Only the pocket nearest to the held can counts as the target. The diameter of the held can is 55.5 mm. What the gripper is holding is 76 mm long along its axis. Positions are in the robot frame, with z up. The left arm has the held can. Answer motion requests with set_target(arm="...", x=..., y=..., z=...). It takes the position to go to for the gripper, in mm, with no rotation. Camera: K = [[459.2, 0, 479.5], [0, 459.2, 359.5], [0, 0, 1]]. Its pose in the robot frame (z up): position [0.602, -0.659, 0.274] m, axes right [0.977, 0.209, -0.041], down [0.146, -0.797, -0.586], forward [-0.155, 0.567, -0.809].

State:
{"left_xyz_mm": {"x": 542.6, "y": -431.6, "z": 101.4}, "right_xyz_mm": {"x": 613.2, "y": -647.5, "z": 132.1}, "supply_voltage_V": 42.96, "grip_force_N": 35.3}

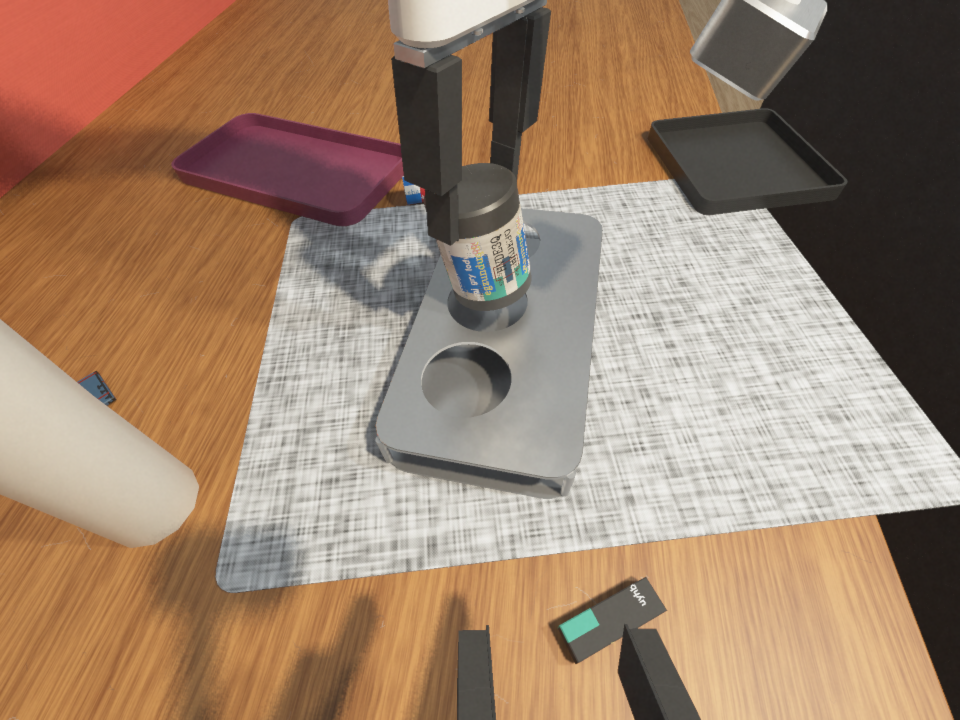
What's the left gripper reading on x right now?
542.6 mm

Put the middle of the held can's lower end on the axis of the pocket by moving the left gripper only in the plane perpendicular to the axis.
set_target(arm="left", x=540.1, y=-439.1, z=101.4)

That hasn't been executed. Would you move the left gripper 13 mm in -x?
set_target(arm="left", x=529.6, y=-431.6, z=101.4)
